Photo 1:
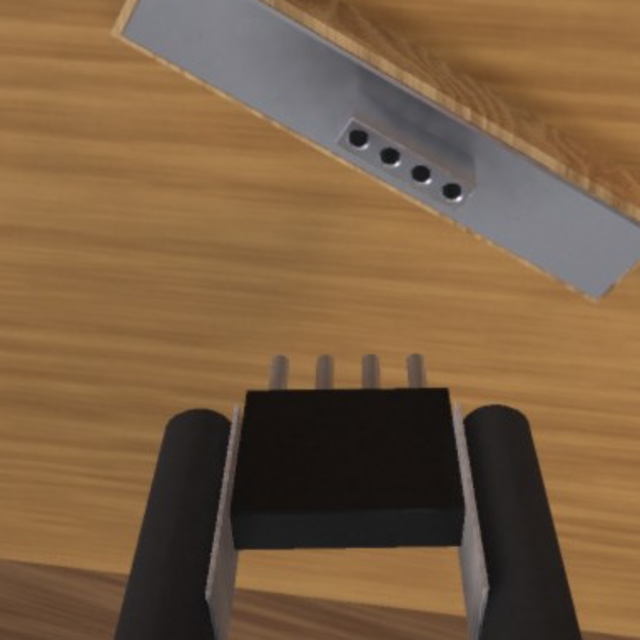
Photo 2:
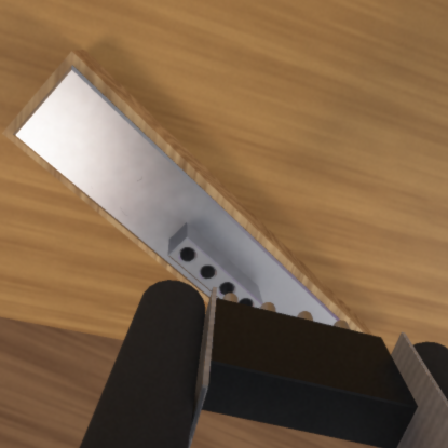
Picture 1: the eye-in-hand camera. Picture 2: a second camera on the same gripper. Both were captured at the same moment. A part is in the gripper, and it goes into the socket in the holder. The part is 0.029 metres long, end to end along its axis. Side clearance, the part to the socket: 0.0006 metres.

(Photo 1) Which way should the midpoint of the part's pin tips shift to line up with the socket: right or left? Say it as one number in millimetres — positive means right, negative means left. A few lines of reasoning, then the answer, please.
Leading end at [347, 360], socket at [405, 166]
Gap along the axis ≈ 39.1 mm
Pushed straight in, it lands at [366, 221]
Its miss has a component of 33.6 px left
Scale that way ≈ 4.53 px/mm
Offset = 33.6 / 4.53 = 7.4 mm
Answer: 7.4
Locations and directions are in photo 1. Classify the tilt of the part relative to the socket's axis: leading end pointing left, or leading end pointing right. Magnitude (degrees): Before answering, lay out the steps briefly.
Leading end at [347, 360]
20 mm back along its center line: [348, 468]
If it were straight, that would be at [333, 465]
The difference has a component of 14.2 px right
At about 6.53 px/mm, that's 14.2 / 6.53 = 2.2 mm
Its tail end leans asin(2.2 / 20) = 6° that way, so its leading end points left
Answer: left, 6 degrees
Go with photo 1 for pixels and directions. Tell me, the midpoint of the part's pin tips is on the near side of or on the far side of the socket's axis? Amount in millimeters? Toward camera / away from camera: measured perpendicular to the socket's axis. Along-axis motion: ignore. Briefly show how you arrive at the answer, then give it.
Photo 1: leading end at [347, 360], socket at [405, 166]
Photo 2: leading end at [286, 313], socket at [217, 281]
Let g be the gap along the axis, d the offset away from photo 1's camera, and s the offset to the right in photo 1
s ≈ -7.4 mm
In photo 1 it looks 34.8 mm out along the axis: 0.56 g + 0.83 d + 0.03 s = 34.8
In photo 2 it looks 8.4 mm out along the axis: 0.47 g - 0.8 d - 0.37 s = 8.4
Solving: g = 39.0 mm, d = 15.9 mm
Answer: far side, 15.9 mm
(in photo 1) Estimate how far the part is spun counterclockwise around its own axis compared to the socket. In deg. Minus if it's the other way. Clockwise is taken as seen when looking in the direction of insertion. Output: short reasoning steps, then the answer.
Across its leading end, its midline runs from [272, 361] to [423, 359]
Matched to the socket, that would run from [281, 333] to [411, 386]
So it's rolled about 31° counterclockwise
Answer: 31
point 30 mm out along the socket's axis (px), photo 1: [399, 261]
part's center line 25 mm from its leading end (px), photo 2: [301, 389]
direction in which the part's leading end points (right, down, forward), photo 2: [-0.01, -0.38, 0.92]
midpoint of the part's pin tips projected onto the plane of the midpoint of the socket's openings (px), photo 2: [259, 240]
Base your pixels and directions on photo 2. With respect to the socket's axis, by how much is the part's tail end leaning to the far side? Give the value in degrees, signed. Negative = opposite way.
-4
